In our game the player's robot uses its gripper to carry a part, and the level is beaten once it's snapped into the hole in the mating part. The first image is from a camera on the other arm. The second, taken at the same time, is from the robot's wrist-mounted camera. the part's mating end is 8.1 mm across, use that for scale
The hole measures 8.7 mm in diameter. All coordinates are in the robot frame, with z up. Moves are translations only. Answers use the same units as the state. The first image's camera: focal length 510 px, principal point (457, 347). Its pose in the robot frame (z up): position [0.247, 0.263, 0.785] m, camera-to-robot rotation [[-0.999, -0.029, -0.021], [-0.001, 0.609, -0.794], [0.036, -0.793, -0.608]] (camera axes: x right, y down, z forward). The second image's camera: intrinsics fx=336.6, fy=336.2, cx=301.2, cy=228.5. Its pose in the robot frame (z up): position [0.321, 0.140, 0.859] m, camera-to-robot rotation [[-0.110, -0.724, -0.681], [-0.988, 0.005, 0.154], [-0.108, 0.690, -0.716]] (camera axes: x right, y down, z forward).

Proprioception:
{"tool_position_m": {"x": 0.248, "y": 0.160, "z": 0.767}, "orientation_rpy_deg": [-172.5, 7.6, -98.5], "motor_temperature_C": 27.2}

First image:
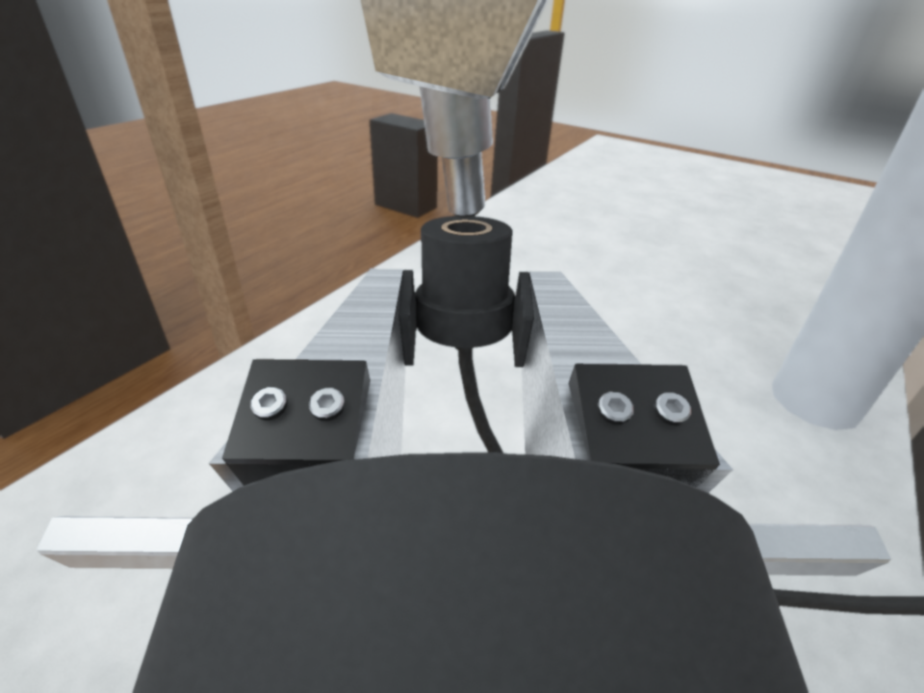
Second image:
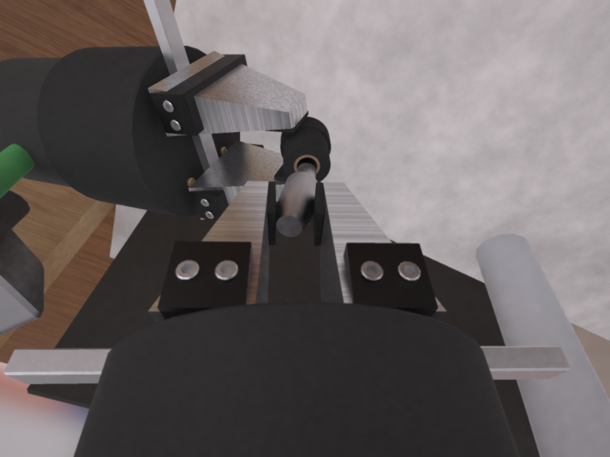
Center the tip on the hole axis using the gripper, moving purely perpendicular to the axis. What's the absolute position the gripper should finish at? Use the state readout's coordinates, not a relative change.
{"x": 0.248, "y": 0.160, "z": 0.767}
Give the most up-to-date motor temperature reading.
27.2 C
